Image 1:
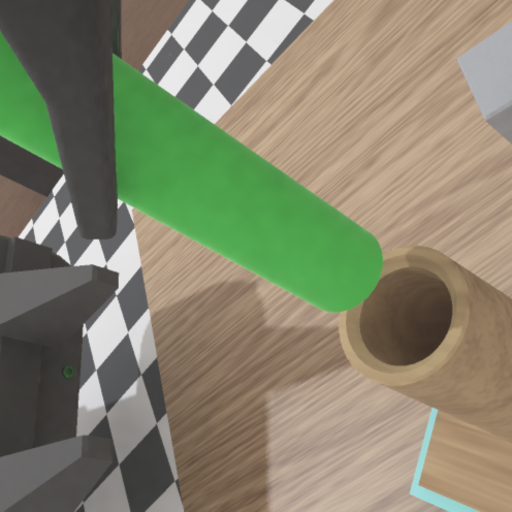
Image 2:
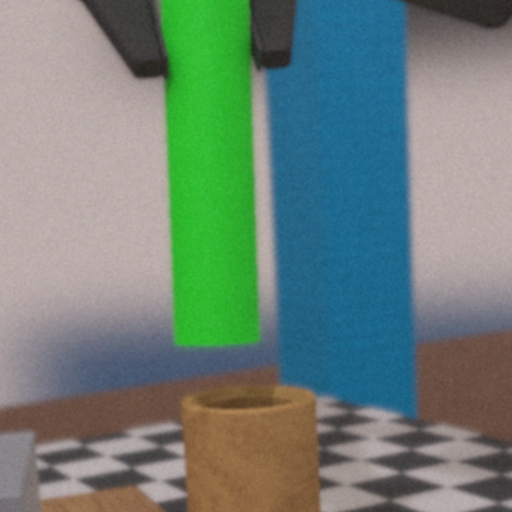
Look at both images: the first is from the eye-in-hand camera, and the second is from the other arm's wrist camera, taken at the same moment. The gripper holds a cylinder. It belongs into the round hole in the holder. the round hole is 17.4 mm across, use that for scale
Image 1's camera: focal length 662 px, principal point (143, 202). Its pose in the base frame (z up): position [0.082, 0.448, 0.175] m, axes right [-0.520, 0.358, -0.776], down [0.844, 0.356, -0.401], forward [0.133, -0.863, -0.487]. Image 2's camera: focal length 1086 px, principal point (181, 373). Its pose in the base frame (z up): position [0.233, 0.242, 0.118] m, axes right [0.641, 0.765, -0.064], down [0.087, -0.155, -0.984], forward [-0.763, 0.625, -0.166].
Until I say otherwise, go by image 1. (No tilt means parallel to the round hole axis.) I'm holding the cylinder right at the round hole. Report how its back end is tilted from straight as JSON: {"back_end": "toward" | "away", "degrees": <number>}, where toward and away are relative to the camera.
{"back_end": "toward", "degrees": 4}
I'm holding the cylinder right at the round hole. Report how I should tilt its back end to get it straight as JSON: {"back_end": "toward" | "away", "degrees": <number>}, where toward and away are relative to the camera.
{"back_end": "away", "degrees": 4}
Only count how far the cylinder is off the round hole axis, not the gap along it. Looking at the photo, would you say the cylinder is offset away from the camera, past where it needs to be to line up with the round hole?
Yes
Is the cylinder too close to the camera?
No.
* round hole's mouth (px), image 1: (397, 312)
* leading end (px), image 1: (341, 268)
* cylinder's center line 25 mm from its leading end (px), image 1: (243, 208)
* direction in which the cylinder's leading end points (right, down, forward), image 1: [0.73, 0.41, 0.54]
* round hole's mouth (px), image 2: (248, 397)
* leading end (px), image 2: (217, 342)
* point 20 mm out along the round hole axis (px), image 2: (242, 287)
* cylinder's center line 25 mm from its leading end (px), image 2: (212, 200)
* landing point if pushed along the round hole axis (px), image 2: (220, 401)
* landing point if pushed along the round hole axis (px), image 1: (380, 290)
